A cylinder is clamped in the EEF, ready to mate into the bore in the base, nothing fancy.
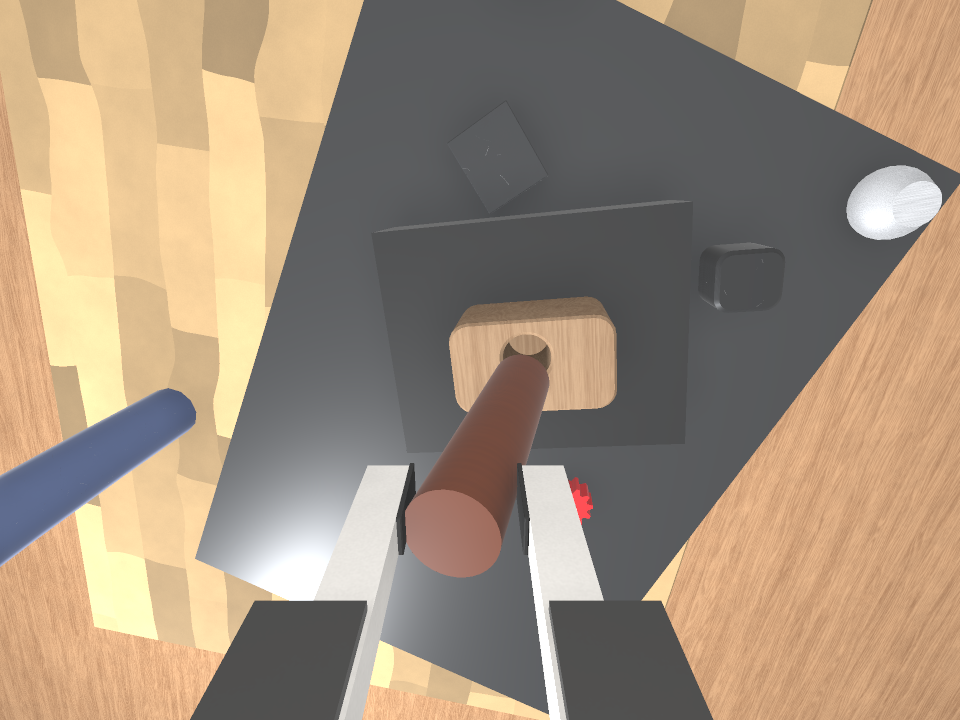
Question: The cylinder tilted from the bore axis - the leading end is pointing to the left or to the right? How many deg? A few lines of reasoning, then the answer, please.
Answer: Leading end at (521, 381)
50 mm back along its center line: (501, 423)
If it were straight, that would be at (517, 426)
The difference has a component of 15.5 px to the left
At about 2.46 px/mm, that's 15.5 / 2.46 = 6.3 mm
Its rear end leans asin(6.3 / 50) = 7° that way, so its leading end points to the right
Answer: 7° right
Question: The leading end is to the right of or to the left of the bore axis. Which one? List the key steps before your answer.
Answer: Leading end at (521, 381), bore at (526, 358)
Gap along the axis ≈ 47.6 mm
Pushed straight in, it lands at (523, 352)
Its miss has a component of 3.6 px to the left
Scale that way ≈ 1.69 px/mm
Offset = 3.6 / 1.69 = 2.1 mm
Answer: Left
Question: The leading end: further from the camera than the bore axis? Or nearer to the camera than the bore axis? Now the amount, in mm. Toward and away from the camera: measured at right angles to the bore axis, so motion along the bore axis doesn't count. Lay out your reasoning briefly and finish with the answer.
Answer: Leading end at (521, 381), bore at (526, 358)
Gap along the axis ≈ 47.6 mm
Pushed straight in, it lands at (523, 352)
Its miss has a component of 5.8 px nearer to the camera
Scale that way ≈ 1.6 px/mm
Offset = 5.8 / 1.6 = 3.6 mm
Answer: 3.6 mm nearer
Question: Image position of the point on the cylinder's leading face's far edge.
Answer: (519, 407)
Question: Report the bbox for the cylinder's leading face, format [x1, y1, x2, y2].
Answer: [493, 354, 549, 407]
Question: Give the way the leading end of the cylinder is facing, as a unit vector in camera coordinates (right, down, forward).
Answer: [0.24, -0.31, 0.92]
